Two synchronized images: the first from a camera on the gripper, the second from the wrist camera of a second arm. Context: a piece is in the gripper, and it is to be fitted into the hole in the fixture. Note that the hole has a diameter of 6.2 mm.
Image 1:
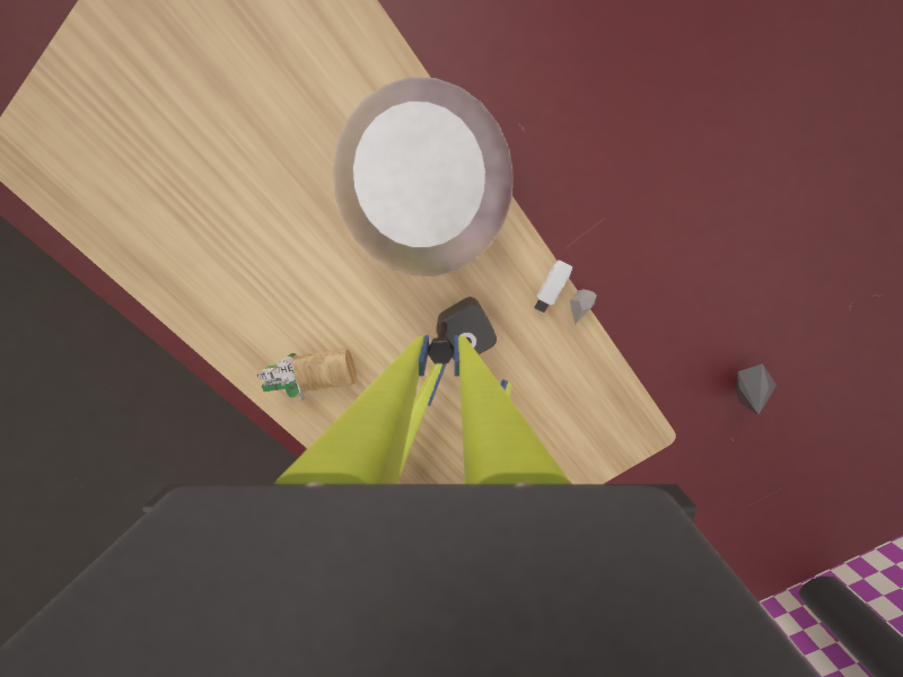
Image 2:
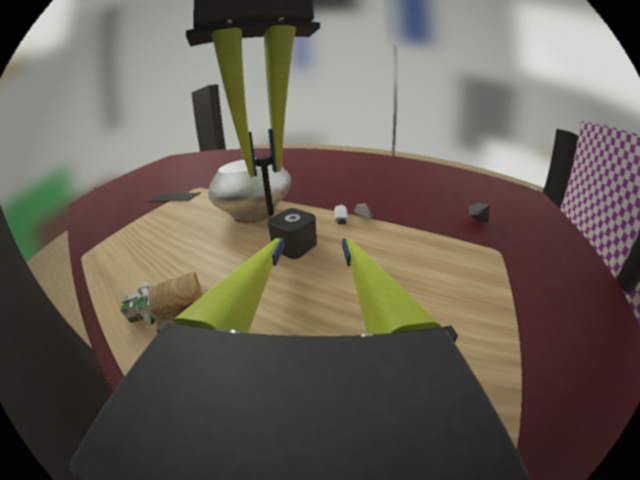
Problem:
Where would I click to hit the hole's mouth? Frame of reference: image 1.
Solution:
(466, 341)

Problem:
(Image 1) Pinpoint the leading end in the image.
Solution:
(443, 324)

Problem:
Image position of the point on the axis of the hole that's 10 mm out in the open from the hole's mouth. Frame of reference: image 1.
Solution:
(467, 347)

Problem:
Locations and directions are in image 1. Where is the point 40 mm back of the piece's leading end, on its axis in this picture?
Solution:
(441, 346)

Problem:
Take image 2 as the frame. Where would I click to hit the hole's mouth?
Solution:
(292, 217)

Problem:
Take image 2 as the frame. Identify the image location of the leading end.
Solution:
(271, 215)

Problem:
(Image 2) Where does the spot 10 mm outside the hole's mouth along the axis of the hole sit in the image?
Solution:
(291, 206)

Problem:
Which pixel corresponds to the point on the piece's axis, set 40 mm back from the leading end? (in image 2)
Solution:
(264, 168)

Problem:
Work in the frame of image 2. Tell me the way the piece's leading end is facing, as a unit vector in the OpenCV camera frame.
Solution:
[0.03, 0.84, 0.55]

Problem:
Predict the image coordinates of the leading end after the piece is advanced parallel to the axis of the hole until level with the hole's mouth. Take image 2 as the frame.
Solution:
(271, 216)

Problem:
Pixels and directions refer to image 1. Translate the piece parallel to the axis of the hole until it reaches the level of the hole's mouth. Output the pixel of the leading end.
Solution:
(443, 324)

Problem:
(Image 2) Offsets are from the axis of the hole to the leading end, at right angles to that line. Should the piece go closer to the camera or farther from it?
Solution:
Closer

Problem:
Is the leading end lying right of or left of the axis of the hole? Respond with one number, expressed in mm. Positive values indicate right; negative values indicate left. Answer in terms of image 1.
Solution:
-14.7

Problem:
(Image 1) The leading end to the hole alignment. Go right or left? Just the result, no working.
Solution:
Right
